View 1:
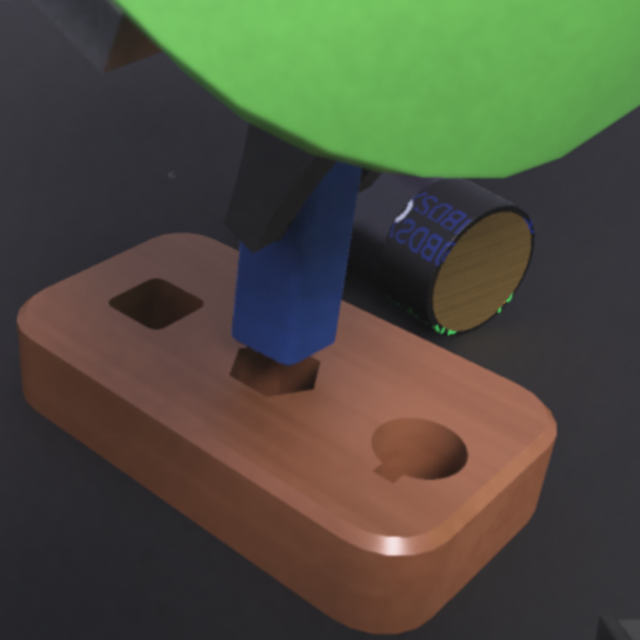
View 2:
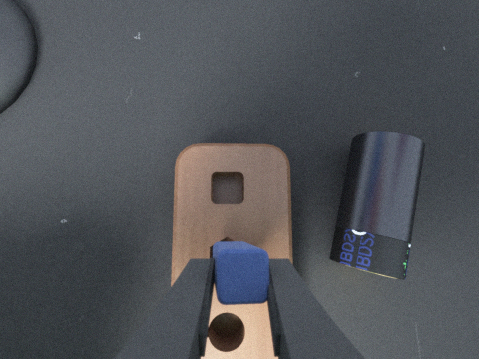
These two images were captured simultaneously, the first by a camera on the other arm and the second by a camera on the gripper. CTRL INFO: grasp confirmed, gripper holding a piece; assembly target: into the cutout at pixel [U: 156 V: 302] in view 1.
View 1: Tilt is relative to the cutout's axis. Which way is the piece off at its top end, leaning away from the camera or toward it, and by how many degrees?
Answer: Away from the camera, 5°
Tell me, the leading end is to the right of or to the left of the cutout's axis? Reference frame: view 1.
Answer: right
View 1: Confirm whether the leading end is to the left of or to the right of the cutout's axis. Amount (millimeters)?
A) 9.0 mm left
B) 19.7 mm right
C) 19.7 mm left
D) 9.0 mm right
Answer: B
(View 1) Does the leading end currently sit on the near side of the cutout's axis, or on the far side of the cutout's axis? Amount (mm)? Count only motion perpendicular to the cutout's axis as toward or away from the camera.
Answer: near side, 15.7 mm
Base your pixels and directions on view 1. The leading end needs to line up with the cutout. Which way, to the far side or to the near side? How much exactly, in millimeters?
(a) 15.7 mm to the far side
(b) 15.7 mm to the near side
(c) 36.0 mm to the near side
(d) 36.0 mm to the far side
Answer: a
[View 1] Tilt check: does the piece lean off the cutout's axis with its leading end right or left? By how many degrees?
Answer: left, 2°
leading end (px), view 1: (282, 341)
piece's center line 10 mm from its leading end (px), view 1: (290, 280)
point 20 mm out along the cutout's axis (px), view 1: (157, 192)
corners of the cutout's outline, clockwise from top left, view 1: (103, 302), (156, 275), (209, 303), (156, 332)
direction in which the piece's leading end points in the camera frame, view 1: [-0.06, 0.88, 0.48]
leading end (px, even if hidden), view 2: (230, 259)
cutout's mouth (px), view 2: (227, 187)
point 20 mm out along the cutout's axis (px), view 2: (227, 180)
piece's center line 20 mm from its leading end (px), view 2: (236, 267)
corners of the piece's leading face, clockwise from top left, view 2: (215, 243), (245, 243), (245, 274), (214, 275)
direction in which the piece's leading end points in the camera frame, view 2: [-0.13, 0.16, 0.98]
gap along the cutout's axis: 4.4 mm
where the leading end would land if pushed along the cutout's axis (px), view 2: (230, 257)
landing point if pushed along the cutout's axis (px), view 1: (280, 365)
